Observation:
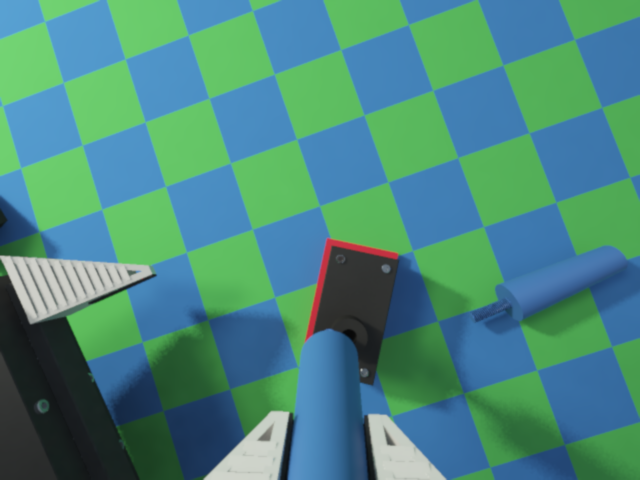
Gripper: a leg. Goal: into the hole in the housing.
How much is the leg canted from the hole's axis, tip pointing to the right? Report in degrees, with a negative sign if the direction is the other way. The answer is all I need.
-1

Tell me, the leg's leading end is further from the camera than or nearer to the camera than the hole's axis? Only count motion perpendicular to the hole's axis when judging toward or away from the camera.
nearer

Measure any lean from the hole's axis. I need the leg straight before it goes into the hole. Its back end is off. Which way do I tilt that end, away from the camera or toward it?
Toward the camera.

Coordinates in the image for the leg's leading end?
[329, 335]

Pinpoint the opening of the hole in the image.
[348, 337]

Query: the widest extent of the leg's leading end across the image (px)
14 px

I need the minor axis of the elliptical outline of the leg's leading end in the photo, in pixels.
13 px

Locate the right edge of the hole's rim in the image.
[357, 337]

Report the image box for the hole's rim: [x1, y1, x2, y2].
[340, 329, 357, 345]

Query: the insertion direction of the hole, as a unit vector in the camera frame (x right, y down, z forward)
[0.05, 0.03, 1.00]

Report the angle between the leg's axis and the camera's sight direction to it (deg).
22 deg

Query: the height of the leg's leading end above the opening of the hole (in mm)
6.1 mm

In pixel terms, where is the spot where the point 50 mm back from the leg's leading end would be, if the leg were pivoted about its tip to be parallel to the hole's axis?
[324, 390]

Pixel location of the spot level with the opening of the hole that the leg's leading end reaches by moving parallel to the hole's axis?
[329, 331]
